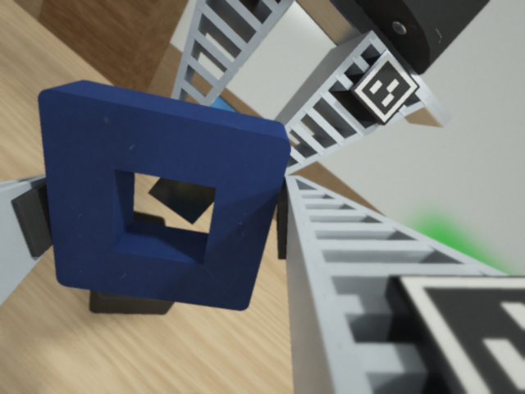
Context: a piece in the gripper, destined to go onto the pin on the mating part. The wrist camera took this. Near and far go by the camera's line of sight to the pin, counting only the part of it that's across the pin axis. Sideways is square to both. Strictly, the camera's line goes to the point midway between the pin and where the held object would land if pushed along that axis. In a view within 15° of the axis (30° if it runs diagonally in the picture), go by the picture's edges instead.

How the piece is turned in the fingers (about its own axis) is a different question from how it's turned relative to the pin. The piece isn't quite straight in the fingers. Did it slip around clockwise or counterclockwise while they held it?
It slipped around clockwise, 12 degrees.
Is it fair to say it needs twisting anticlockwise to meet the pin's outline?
No
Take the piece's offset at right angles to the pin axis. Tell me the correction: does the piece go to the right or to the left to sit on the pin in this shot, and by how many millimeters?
To the right, 3 millimeters
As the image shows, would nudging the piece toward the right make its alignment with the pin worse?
No
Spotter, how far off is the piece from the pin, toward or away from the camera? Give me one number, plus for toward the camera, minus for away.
+2 mm
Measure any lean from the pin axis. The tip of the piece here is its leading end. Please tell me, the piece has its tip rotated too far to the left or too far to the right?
Too far to the left.
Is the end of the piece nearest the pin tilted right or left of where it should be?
left
